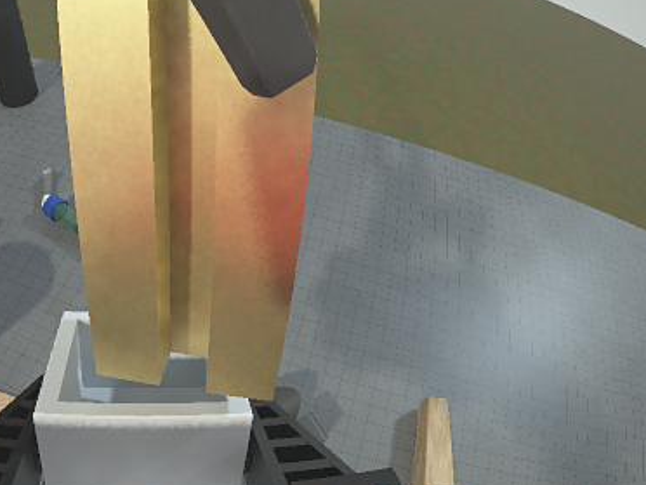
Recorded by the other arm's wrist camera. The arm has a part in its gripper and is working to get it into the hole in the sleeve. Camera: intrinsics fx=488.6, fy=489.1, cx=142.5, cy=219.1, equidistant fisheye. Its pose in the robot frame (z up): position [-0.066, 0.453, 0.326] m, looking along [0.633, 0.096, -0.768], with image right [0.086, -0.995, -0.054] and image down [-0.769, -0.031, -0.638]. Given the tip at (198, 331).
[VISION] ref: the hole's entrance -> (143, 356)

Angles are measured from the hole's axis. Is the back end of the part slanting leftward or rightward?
It slants leftward.
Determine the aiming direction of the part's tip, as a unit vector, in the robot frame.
[-0.38, -0.02, -0.92]
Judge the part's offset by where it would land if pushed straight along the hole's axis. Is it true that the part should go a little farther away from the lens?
Yes
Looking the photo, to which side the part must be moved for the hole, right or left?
Left
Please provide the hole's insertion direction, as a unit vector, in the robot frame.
[-0.53, 0.00, -0.84]
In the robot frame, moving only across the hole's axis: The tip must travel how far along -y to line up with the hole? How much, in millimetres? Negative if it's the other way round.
-10.9
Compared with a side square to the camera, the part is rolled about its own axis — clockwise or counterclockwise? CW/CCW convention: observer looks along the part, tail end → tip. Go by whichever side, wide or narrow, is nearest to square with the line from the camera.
clockwise
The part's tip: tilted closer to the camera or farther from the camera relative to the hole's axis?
farther
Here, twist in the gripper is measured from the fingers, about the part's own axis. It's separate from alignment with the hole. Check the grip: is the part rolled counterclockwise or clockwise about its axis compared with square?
clockwise
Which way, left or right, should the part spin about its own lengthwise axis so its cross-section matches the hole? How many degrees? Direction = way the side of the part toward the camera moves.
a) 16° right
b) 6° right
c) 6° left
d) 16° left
a
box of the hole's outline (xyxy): [57, 318, 228, 401]
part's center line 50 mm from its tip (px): (203, 57)
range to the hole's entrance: 10.0 cm
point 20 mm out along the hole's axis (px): (143, 266)
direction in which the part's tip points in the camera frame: [0.04, 0.88, 0.46]
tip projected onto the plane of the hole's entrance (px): (196, 367)
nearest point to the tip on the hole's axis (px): (143, 321)
